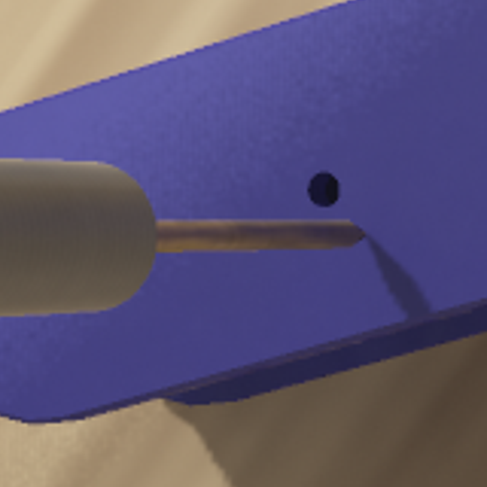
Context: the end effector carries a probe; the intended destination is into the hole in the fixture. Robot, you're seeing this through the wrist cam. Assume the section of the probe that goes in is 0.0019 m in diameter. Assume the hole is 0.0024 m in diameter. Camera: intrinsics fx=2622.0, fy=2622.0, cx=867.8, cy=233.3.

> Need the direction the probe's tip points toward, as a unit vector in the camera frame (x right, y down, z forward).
[0.28, 0.00, 0.96]

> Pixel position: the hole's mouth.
[324, 189]

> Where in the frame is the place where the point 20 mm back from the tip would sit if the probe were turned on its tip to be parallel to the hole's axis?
[212, 234]

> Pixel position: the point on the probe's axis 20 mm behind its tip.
[212, 235]

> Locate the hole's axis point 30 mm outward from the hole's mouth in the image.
[73, 182]

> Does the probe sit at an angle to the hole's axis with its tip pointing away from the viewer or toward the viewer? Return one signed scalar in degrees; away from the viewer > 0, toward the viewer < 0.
0

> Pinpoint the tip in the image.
[365, 234]

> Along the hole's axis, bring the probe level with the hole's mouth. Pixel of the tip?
[366, 234]

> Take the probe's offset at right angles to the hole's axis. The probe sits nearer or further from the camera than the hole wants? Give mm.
Nearer, 3.2 mm.

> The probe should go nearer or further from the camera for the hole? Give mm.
Further, 3.2 mm.
